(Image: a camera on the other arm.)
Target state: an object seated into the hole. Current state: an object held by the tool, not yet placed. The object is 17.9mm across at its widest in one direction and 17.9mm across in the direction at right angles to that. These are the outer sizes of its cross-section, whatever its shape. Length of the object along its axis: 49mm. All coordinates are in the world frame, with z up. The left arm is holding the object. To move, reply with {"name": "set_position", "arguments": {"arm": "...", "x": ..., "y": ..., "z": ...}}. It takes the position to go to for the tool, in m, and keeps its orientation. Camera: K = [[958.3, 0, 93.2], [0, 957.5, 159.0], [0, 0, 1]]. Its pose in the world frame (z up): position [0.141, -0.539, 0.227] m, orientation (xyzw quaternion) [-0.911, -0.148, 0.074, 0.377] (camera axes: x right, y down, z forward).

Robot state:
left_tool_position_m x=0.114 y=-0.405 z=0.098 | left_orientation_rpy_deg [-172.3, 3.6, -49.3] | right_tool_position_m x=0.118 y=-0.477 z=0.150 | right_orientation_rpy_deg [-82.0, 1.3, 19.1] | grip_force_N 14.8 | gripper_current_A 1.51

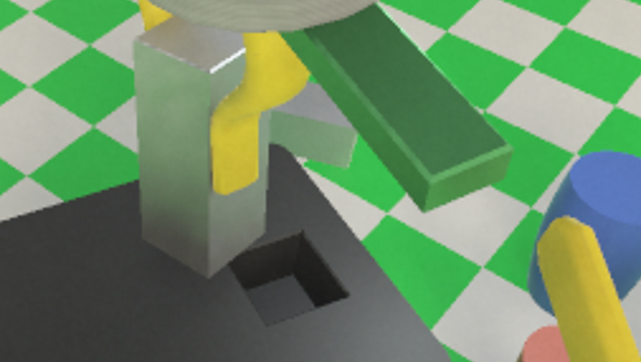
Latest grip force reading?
14.8 N
